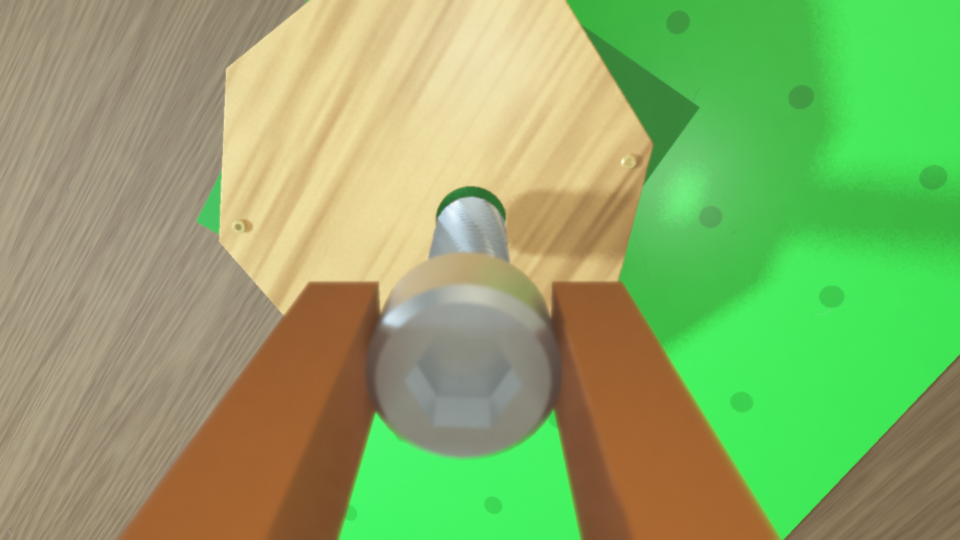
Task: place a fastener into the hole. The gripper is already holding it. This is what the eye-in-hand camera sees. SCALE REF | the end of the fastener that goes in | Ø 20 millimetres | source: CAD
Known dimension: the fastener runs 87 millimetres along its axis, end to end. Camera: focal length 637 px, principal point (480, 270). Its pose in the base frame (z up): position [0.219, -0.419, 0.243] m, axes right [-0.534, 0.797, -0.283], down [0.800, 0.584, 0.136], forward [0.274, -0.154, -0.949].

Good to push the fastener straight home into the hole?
Yes. It's lined up and straight, so guide it straight in.
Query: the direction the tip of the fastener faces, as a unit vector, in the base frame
[-0.01, -0.34, -0.94]
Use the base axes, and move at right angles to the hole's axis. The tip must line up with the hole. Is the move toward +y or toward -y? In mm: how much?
-y, 0.1 mm
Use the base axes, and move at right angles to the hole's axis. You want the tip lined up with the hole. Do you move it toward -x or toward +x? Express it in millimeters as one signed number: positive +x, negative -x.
-0.2
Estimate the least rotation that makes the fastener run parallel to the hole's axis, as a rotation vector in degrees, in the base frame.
[0, 0, 0]
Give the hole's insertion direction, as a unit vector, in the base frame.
[0.00, -0.33, -0.94]
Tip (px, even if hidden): (470, 230)
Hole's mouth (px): (471, 221)
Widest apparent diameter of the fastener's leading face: 64 px
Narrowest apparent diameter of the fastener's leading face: 61 px
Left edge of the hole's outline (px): (435, 221)
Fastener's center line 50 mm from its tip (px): (467, 295)
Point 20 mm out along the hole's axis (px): (470, 240)
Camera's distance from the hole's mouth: 18.9 cm
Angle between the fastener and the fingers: 0°
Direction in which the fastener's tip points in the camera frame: [0.00, -0.33, 0.94]
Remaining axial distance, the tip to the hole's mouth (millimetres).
Can't tell exactly from nearly end-on: about 4 to 24 mm. A side view would help.
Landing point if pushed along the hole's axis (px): (471, 222)
